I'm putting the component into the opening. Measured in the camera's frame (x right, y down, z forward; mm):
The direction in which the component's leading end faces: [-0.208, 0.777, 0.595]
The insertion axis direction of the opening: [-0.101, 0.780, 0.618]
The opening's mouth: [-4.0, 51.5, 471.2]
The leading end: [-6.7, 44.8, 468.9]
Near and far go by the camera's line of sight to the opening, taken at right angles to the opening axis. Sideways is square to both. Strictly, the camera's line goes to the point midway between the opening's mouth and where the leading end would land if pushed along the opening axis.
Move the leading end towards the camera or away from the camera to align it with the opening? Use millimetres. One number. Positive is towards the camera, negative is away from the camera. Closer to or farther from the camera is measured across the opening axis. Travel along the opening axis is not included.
2
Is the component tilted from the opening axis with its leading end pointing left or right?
left
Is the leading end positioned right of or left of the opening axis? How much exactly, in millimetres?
4 mm left
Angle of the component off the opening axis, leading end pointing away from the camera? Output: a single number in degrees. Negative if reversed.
-1
